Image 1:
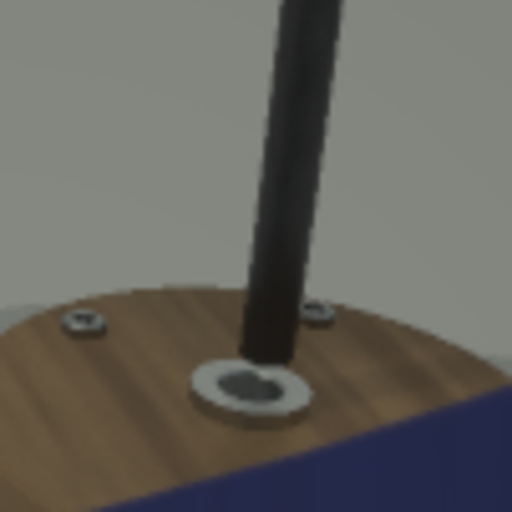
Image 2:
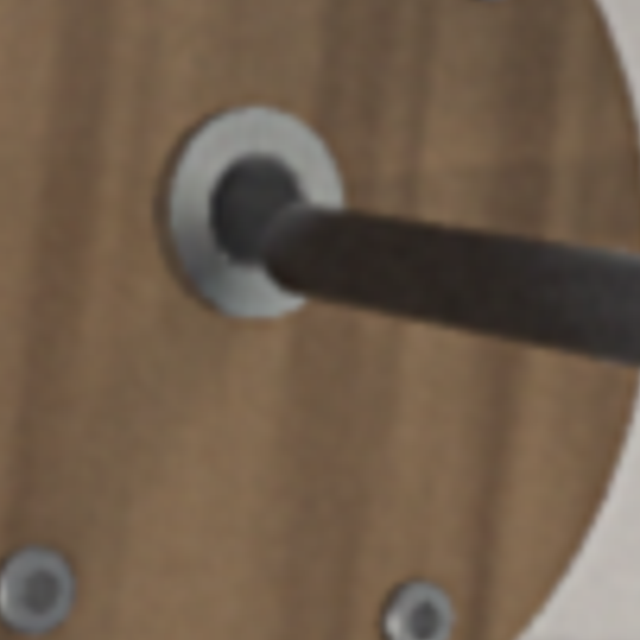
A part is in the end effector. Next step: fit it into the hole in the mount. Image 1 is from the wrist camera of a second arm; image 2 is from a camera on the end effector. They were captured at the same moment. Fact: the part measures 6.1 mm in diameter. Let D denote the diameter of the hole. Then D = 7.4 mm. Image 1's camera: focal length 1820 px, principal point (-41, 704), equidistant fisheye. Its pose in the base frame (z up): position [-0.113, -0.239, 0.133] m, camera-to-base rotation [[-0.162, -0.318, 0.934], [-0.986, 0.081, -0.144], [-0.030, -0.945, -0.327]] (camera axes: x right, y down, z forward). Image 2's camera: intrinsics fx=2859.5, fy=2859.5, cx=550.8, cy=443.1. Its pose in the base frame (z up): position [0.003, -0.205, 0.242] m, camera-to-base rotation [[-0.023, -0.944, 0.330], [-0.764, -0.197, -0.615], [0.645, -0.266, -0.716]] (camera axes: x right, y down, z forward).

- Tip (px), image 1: (266, 353)
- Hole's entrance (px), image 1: (251, 385)
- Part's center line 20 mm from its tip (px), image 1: (288, 191)
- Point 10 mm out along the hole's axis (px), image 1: (263, 304)
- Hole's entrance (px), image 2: (259, 213)
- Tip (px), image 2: (302, 250)
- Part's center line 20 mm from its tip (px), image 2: (477, 282)
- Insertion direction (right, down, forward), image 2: [-0.64, -0.04, 0.76]
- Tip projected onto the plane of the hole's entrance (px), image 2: (256, 250)
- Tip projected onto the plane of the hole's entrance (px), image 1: (260, 395)

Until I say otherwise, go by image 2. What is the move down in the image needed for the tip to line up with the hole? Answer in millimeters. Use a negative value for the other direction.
-2.4

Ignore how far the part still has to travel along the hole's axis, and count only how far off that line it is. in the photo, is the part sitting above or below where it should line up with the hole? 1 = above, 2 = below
2

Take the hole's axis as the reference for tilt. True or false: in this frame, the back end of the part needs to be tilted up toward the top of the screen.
True

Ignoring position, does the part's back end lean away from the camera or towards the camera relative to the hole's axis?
Towards
